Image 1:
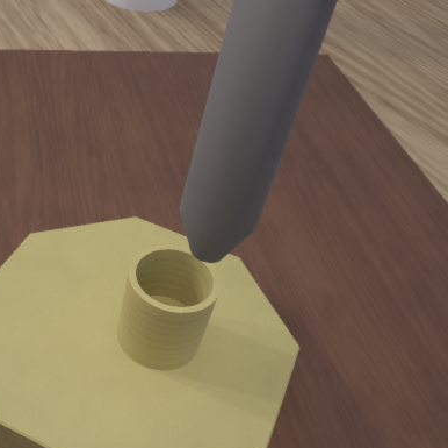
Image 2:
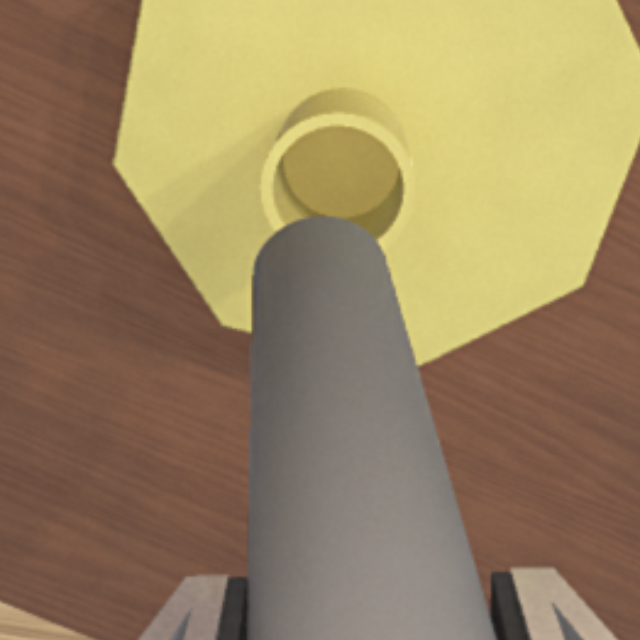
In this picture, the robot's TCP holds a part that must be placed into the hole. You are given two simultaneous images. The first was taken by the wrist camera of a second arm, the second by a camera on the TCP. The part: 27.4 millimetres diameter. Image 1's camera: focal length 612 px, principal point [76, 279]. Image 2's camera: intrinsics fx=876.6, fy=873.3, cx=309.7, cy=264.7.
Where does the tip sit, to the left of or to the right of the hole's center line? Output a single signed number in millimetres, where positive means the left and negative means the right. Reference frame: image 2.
3.0

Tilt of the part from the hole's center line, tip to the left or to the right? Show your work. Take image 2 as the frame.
Tip at [315, 242]
50 mm back along its center line: [333, 373]
If it were straight, that would be at [298, 340]
The difference has a component of 39.7 px to the right
At about 6.07 px/mm, that's 39.7 / 6.07 = 6.5 mm
Its tail end leans asin(6.5 / 50) = 7° that way, so its tip points to the left
Answer: Left

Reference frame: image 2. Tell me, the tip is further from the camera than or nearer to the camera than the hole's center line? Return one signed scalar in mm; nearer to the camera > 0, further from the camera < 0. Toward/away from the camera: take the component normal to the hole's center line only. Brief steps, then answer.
Image 2: tip at [315, 242], hole at [337, 190]
Image 1: tip at [206, 253], hole at [174, 276]
Let g be the gap along the axis, d the offset away from image 2's camera, and s the offset to the right in image 2
s ≈ -3.0 mm
In image 2 it looks 11.9 mm out along the axis: 0.26 g + 0.96 d + 0.03 s = 11.9
In image 1 it looks 11.4 mm out along the axis: 0.71 g + 0.47 d + 0.53 s = 11.4
Solving: g = 12.2 mm, d = 9.2 mm
Answer: -9.2

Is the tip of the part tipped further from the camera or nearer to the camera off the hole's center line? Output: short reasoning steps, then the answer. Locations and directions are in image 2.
Tip at [315, 242]
50 mm back along its center line: [333, 373]
If it were straight, that would be at [298, 340]
The difference has a component of 28.6 px further from the camera
At about 5.45 px/mm, that's 28.6 / 5.45 = 5.2 mm
Its tail end leans asin(5.2 / 50) = 6° that way, so its tip points nearer to the camera
Answer: Nearer

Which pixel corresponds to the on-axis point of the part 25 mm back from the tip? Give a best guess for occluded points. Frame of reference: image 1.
[224, 193]

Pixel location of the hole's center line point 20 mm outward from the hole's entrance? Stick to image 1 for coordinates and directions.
[185, 238]

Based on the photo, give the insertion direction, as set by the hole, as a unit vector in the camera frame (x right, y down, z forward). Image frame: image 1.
[-0.08, 0.68, 0.73]

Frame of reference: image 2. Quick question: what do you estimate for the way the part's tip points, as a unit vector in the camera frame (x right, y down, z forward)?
[-0.05, -0.46, 0.89]

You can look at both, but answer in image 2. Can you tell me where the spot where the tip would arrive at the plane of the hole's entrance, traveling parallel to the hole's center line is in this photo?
[318, 225]

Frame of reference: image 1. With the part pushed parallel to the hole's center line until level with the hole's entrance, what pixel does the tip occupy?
[198, 276]
